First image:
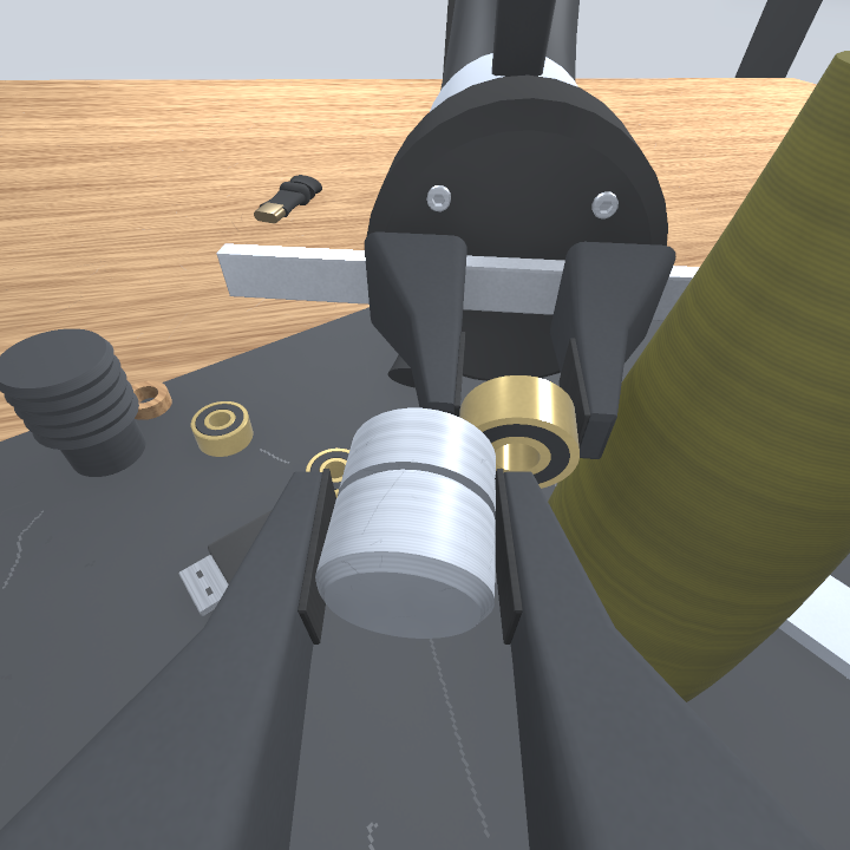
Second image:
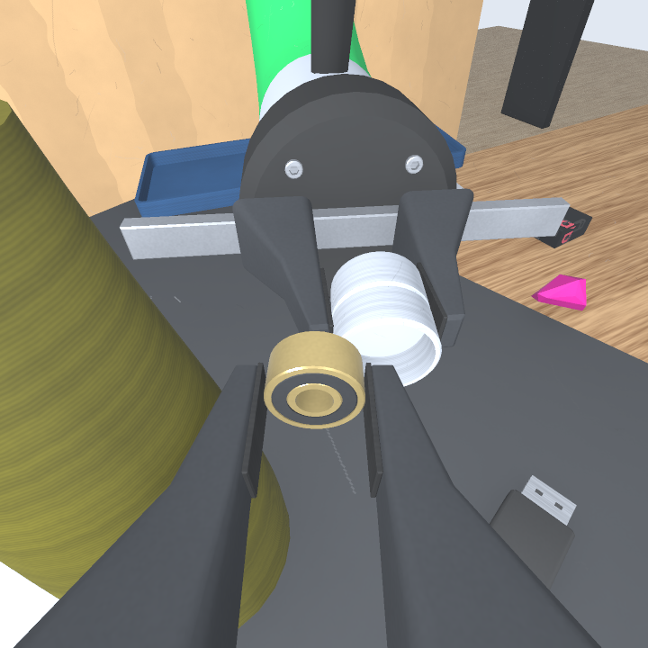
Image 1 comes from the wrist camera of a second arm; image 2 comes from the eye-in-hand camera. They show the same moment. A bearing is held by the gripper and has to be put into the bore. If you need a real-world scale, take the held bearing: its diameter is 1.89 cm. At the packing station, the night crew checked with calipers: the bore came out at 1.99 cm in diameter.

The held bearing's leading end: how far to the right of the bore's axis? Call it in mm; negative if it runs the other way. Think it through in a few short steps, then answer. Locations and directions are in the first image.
Leading end at (516, 457), bore at (423, 457)
Gap along the axis ≈ 1.6 mm
Pushed straight in, it lands at (516, 465)
Its miss has a component of 93.9 px to the right
Scale that way ≈ 6.49 px/mm
Offset = 93.9 / 6.49 = 14.5 mm
Answer: 14.5
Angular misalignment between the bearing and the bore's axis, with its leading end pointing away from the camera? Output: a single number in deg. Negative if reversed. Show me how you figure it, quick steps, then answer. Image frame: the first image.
Leading end at (516, 457)
10 mm back along its center line: (516, 410)
If it were straight, that would be at (515, 412)
The difference has a component of 1.9 px nearer to the camera
At about 4.19 px/mm, that's 1.9 / 4.19 = 0.5 mm
Its back end leans asin(0.5 / 10) = 3° that way, so its leading end points further from the camera
Answer: 3
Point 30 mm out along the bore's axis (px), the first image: (439, 339)
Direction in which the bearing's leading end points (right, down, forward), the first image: [-0.11, 0.76, -0.64]
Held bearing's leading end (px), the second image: (315, 365)
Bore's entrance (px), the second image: (386, 358)
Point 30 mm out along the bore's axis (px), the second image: (409, 514)
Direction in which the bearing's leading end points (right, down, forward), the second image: [0.01, -0.67, 0.75]
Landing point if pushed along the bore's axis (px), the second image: (316, 359)
